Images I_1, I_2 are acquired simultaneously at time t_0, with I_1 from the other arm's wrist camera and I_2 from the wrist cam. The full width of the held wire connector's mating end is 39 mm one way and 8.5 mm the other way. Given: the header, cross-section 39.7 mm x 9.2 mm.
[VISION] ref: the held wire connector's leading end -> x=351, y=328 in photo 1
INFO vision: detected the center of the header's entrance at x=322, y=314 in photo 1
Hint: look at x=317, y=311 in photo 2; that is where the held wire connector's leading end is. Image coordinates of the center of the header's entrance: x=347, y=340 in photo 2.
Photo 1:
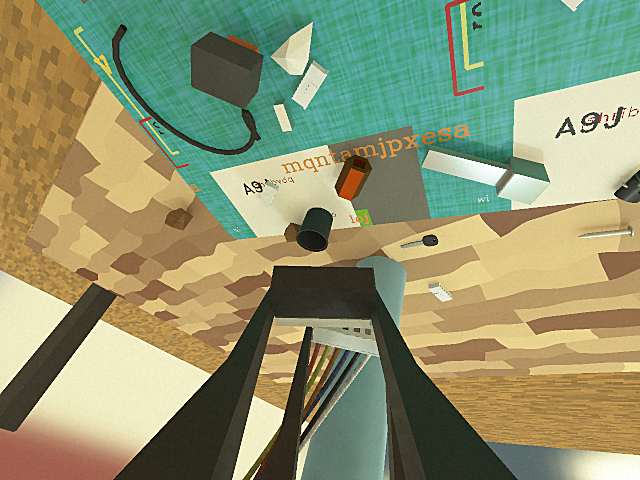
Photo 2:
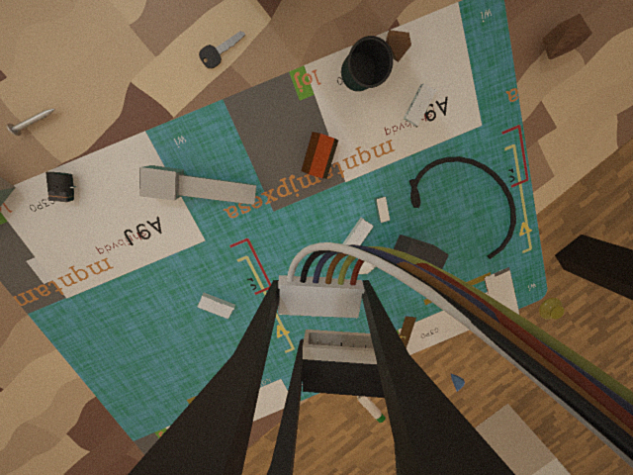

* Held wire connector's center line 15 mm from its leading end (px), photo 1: x=346, y=340
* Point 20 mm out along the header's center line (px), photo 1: x=322, y=334
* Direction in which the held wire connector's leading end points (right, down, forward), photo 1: [0.10, -0.68, -0.72]
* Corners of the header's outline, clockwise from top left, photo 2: x=309, y=332, x=386, y=337, x=389, y=349, x=307, y=344
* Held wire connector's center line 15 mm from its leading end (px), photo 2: x=321, y=284
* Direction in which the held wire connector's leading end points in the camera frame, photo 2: [-0.11, 0.93, 0.35]
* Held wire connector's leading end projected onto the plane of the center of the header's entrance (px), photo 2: x=317, y=336
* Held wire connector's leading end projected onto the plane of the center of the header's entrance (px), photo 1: x=353, y=312

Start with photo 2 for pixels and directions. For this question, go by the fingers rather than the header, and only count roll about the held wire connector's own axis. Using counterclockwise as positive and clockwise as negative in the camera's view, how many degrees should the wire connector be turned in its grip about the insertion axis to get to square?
-6°

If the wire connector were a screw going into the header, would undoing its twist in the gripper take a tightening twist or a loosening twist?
It would take a tightening twist of 6 degrees.

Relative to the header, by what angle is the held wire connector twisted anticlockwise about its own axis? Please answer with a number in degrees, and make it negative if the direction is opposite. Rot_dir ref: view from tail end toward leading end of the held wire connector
9

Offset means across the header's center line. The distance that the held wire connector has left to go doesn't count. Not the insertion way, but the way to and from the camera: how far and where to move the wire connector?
2 mm closer to the camera

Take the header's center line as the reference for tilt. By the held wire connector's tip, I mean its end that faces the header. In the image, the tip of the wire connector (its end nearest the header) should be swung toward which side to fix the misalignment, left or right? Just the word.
right

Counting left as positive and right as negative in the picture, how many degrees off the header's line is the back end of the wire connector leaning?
-5°

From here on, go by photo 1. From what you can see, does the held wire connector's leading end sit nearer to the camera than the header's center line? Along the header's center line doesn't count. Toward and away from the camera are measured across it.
No
